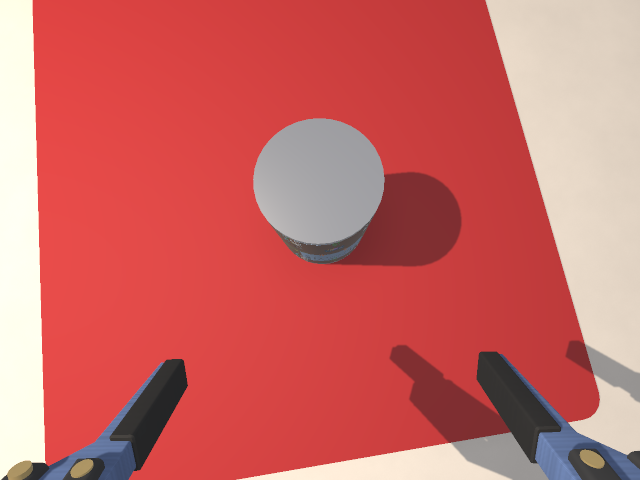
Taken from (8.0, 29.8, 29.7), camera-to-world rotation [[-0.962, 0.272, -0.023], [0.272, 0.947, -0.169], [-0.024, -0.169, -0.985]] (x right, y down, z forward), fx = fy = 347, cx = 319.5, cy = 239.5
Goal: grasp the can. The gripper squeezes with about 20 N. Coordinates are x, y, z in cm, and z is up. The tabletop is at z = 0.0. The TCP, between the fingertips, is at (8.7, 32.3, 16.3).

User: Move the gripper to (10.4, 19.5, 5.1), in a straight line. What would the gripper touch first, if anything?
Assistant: The can
